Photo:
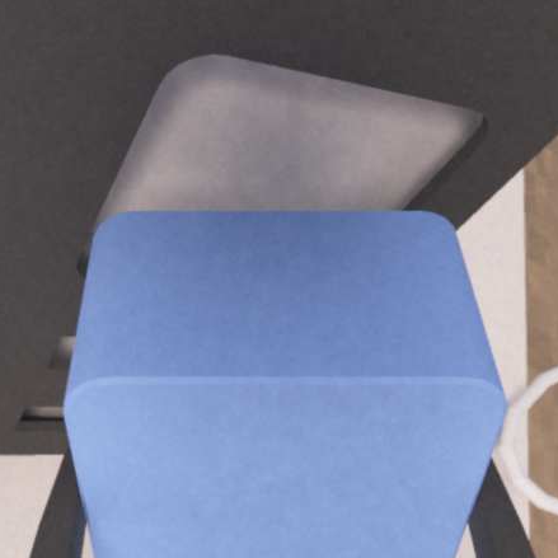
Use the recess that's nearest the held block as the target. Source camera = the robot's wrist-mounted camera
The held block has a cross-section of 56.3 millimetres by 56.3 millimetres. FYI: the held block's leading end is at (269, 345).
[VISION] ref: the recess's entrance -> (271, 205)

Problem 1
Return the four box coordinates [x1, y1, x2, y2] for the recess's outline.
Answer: [67, 45, 507, 302]
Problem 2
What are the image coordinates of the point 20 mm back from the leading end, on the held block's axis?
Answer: (274, 432)
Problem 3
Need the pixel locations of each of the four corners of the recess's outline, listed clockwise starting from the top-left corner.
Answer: (178, 45), (507, 117), (328, 302), (67, 281)
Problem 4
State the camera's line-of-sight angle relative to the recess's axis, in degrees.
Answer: 55
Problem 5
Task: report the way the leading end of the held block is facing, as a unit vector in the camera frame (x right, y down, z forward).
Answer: [0.00, -0.73, 0.68]
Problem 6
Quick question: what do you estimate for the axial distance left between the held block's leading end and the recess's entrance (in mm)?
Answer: 21.9
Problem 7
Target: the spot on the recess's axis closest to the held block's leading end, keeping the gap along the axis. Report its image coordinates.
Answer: (297, 313)
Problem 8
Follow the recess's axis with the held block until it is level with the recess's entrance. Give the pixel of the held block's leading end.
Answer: (247, 240)
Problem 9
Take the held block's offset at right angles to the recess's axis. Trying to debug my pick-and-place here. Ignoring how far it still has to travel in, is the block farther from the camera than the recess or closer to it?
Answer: Farther
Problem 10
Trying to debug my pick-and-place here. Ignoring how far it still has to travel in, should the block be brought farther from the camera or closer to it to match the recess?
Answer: Closer
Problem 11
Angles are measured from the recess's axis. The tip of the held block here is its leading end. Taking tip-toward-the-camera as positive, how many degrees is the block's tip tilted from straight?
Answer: -21 degrees
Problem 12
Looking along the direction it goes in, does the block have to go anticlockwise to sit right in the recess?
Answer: No
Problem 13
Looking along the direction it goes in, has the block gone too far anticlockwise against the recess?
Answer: Yes
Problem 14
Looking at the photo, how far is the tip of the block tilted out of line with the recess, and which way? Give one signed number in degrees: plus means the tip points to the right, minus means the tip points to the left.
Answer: 6°
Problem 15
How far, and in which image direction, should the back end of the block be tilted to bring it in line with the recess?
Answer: 6° to the right
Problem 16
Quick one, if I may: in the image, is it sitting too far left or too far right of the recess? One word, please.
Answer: left
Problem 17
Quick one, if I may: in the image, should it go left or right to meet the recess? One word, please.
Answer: right
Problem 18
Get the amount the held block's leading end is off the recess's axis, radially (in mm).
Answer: 10.7
